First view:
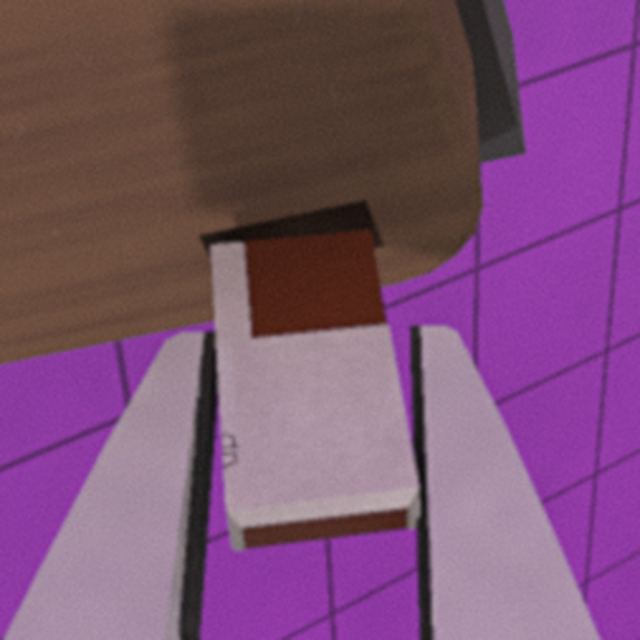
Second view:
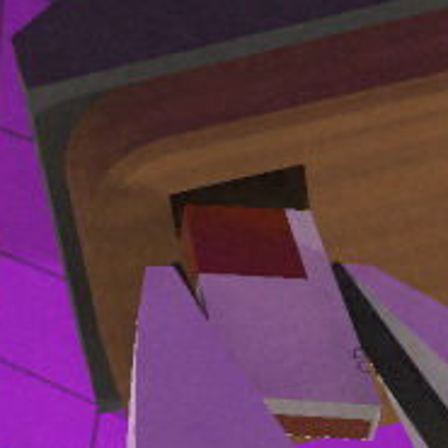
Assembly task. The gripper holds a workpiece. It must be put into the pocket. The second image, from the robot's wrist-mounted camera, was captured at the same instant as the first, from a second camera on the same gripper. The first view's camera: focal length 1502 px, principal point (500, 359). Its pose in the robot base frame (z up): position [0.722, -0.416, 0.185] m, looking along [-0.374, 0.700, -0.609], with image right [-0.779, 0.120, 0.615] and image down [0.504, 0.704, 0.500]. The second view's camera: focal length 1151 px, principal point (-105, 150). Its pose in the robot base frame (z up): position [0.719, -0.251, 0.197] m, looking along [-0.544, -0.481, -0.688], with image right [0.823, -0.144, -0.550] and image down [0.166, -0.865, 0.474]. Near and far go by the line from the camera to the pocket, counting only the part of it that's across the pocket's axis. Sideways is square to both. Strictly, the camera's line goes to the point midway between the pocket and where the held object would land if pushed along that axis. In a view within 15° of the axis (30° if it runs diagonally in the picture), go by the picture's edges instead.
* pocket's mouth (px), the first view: (292, 241)
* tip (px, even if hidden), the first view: (292, 250)
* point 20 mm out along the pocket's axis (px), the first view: (285, 407)
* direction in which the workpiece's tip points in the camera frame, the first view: [-0.18, -0.66, 0.73]
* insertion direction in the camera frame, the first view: [-0.06, -0.75, 0.66]
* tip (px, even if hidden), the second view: (242, 218)
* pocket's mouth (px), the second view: (239, 201)
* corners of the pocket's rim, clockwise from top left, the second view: (169, 194), (304, 163), (309, 208), (176, 238)
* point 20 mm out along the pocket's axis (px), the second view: (294, 289)
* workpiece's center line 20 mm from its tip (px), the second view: (273, 328)
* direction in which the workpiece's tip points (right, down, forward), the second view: [0.10, -0.51, 0.85]
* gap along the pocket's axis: 2.4 mm
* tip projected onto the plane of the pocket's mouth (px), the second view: (237, 209)
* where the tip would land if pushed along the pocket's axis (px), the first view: (293, 232)
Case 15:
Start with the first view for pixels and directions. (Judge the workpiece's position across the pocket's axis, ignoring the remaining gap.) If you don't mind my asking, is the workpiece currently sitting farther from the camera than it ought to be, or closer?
closer
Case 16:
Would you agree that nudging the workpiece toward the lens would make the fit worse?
Yes
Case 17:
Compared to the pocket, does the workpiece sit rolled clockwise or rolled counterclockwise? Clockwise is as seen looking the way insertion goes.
clockwise
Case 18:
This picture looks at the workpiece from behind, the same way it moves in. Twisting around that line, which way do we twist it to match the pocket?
Counterclockwise.
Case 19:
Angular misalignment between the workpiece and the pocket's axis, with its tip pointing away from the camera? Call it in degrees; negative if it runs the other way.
7
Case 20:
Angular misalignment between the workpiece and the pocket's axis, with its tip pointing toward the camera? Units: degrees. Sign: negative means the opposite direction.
-7
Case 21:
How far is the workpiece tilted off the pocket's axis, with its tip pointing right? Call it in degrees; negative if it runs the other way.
-6
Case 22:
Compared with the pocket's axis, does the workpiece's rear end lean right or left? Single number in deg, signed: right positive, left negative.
6
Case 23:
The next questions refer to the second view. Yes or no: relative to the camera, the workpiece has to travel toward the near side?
Yes
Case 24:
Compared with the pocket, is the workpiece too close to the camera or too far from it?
Too far
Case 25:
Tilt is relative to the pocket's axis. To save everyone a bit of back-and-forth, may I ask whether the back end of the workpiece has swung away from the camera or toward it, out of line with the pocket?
Away
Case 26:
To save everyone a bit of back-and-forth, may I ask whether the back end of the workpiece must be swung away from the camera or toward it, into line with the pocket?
Toward
